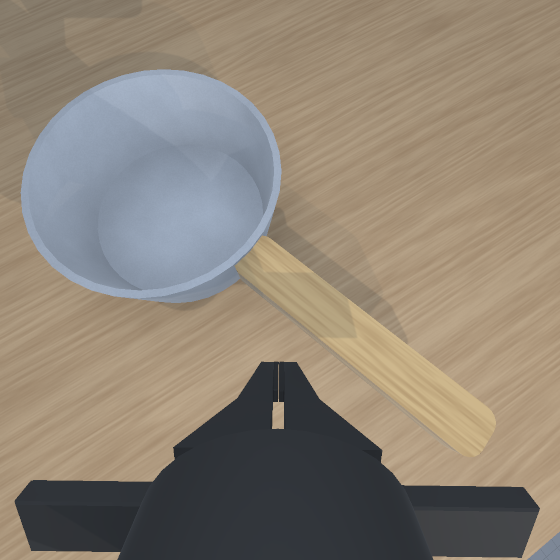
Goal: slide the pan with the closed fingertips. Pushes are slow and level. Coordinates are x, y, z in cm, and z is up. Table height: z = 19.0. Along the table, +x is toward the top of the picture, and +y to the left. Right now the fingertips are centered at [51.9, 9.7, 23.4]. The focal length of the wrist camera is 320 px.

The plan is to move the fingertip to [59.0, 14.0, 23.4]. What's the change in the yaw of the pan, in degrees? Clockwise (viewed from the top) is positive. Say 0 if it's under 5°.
0

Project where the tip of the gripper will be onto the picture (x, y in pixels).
[188, 215]

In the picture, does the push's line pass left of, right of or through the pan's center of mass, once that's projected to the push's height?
Through it
